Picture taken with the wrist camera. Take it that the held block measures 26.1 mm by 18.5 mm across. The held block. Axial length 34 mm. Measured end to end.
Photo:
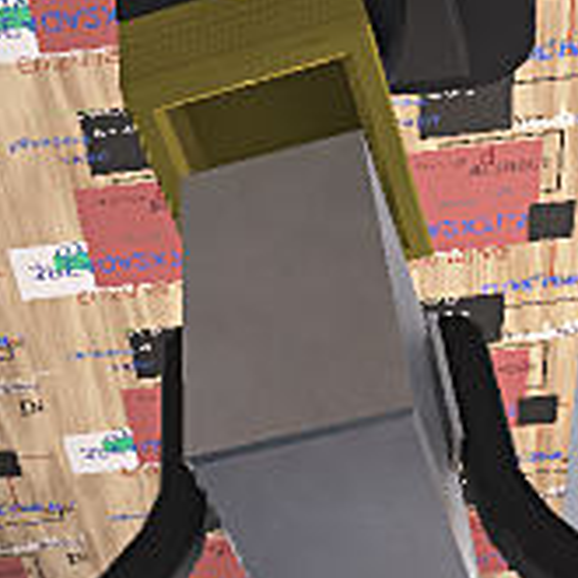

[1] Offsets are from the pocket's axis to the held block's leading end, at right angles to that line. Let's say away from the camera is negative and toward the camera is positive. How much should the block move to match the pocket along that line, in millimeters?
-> +1.3 mm
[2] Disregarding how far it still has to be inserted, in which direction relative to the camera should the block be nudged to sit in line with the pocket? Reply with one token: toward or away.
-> toward
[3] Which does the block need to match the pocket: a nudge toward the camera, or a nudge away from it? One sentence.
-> It needs a nudge toward the camera.
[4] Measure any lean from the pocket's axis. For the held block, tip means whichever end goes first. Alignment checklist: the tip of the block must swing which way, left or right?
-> left
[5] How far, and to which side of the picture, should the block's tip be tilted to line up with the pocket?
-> 4° to the left
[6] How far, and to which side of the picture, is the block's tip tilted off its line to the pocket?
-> 4° to the right
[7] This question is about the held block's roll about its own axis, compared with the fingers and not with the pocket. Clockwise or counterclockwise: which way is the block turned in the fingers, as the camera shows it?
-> counterclockwise
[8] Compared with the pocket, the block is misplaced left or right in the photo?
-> Right
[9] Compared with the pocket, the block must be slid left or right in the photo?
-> Left
